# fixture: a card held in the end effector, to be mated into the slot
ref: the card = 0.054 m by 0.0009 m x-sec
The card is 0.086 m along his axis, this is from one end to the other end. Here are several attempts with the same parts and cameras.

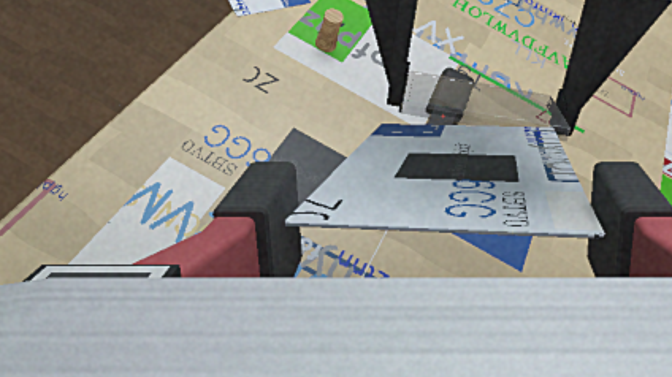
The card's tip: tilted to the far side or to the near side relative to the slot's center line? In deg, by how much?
9.3° to the far side
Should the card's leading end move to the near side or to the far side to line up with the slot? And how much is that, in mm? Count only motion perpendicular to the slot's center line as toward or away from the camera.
4.7 mm to the far side
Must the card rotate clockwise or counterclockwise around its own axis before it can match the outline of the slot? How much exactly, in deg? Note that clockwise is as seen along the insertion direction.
10.4° clockwise
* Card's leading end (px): [466, 126]
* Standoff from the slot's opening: 15.5 mm

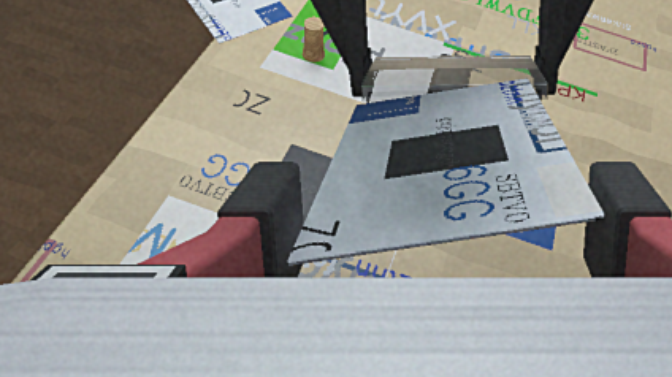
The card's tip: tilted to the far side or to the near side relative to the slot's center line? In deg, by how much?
0.0°
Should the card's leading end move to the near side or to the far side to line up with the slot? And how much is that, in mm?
0.6 mm to the far side
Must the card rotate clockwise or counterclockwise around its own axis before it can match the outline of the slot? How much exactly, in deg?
8.2° clockwise
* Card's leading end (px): [441, 92]
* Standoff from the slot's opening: 1.5 mm

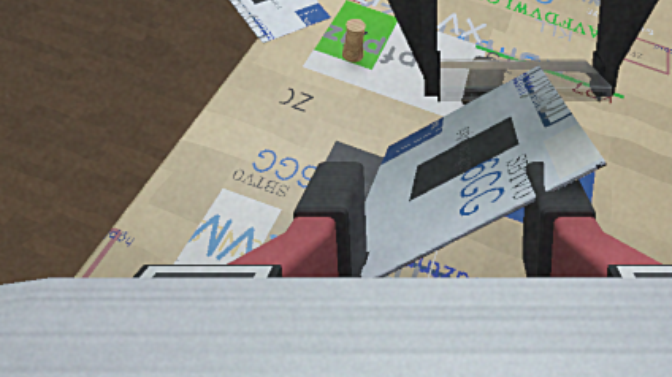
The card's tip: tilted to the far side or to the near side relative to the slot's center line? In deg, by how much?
4.2° to the far side
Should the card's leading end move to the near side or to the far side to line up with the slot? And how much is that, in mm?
6.6 mm to the far side
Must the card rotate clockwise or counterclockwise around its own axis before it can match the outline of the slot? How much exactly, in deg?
29.6° clockwise
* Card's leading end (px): [462, 107]
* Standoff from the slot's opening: 15.7 mm

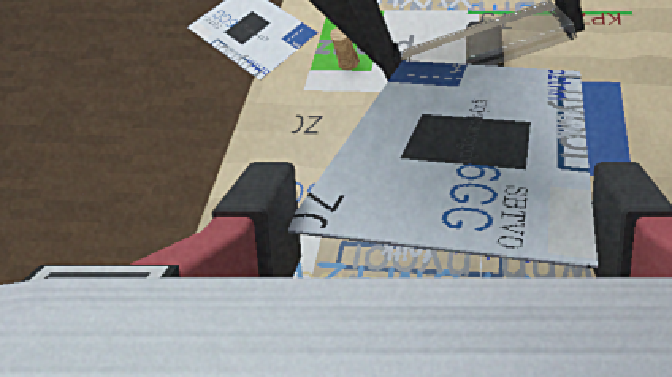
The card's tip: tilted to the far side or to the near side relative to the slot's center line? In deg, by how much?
0.4° to the near side
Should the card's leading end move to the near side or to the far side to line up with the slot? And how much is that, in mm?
0.3 mm to the far side
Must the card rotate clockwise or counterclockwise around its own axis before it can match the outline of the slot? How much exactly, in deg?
19.0° counterclockwise
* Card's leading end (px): [489, 66]
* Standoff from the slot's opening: 8.1 mm

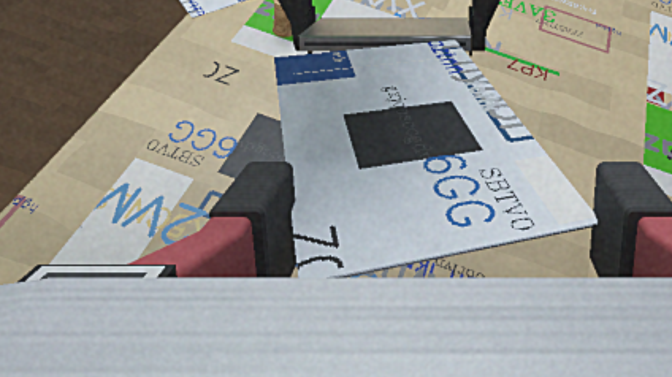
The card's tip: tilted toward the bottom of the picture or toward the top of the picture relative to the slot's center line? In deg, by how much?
11.8° up
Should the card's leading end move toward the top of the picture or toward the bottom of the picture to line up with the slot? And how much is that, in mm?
3.6 mm down
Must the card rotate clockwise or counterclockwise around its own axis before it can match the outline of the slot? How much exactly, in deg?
0.0°
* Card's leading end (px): [368, 49]
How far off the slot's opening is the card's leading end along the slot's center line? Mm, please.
Unclear from nearly end-on: probably 9 to 30 mm. A look from the side would help.

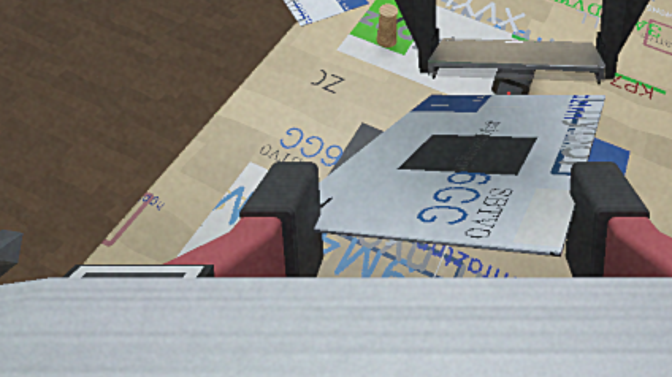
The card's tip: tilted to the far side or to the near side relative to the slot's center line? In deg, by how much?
0.3° to the near side
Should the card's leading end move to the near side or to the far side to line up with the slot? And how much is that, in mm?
3.1 mm to the near side
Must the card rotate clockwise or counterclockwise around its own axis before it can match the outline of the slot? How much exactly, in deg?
5.7° clockwise
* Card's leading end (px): [513, 96]
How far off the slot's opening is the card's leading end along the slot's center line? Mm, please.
Unclear from nearly end-on: probably 2 to 23 mm. A look from the side would help.

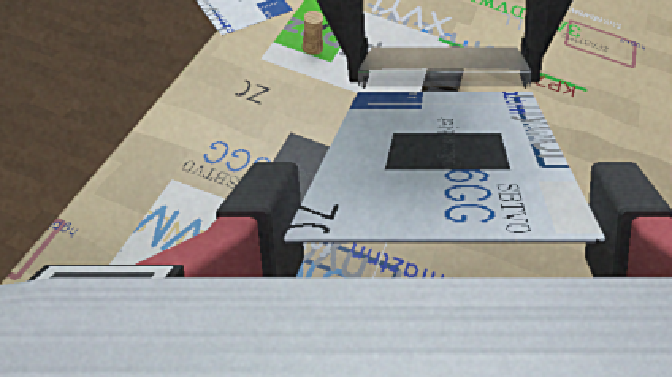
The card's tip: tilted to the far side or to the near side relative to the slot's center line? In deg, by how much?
0.0°
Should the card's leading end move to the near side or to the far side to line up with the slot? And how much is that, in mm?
0.0 mm
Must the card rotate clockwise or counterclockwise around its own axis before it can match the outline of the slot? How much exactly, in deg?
0.0°
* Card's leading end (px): [444, 92]
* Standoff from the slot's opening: 15.8 mm
